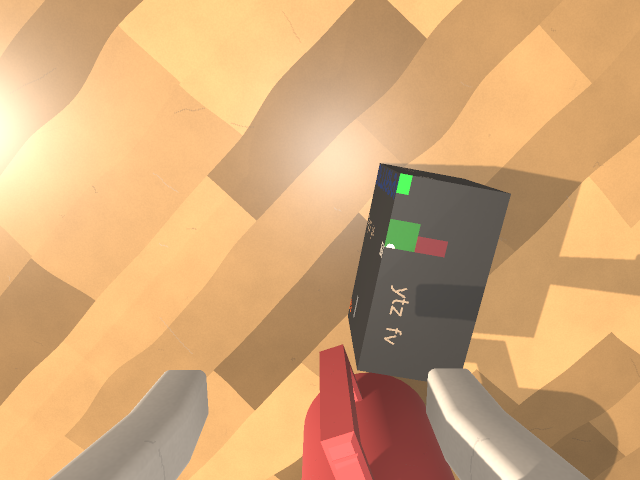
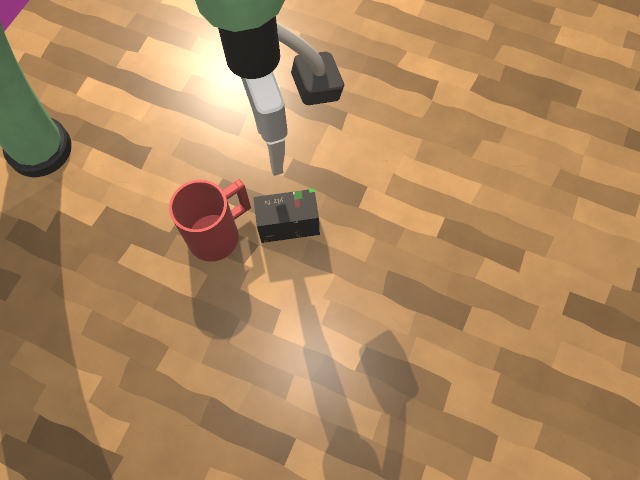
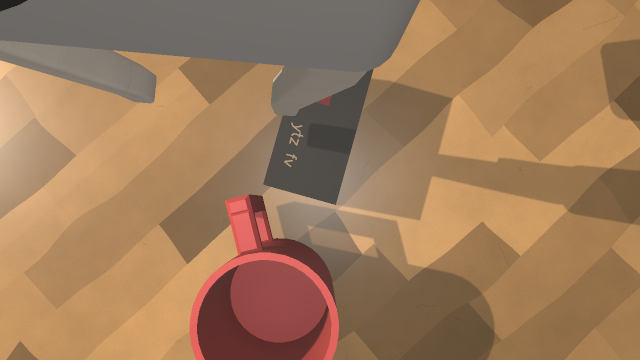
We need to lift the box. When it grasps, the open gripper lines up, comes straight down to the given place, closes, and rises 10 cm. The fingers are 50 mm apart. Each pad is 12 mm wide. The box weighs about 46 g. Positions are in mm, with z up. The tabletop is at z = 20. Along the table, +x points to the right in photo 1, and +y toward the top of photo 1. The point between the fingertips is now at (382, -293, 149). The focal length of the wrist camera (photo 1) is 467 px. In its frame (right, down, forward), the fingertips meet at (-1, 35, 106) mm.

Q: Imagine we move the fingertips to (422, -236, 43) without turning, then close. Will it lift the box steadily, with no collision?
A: No.

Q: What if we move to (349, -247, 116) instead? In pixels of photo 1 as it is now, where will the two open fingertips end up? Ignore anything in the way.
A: (105, 177) and (288, 177)

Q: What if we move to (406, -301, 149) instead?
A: (312, 425) and (527, 424)

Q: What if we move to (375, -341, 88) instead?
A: (232, 418) and (364, 418)

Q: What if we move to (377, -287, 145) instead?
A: (187, 361) and (402, 359)
